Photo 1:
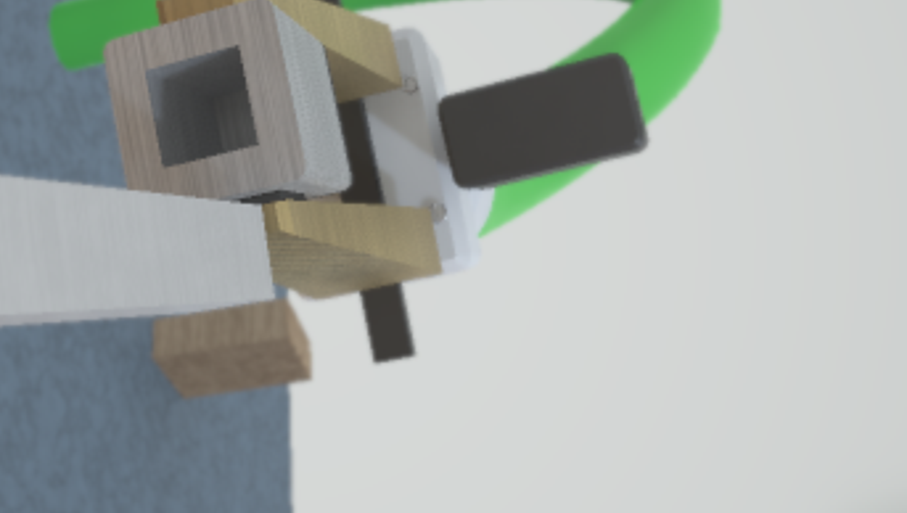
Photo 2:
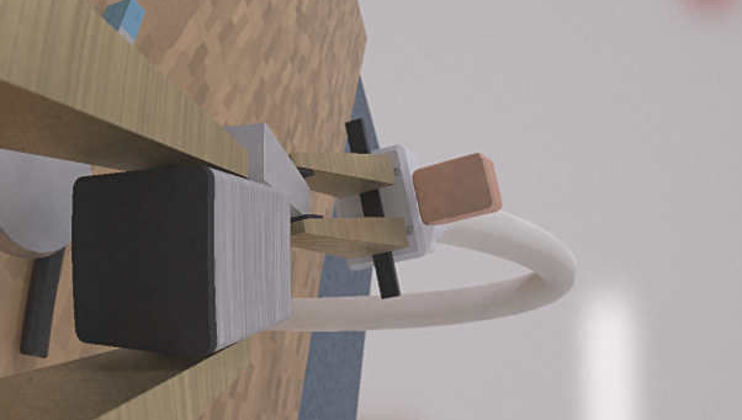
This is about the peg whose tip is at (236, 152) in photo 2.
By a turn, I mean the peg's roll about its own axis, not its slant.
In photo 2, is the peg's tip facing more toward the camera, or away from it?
toward

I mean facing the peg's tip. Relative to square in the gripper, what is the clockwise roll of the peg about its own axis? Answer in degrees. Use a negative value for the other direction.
+10
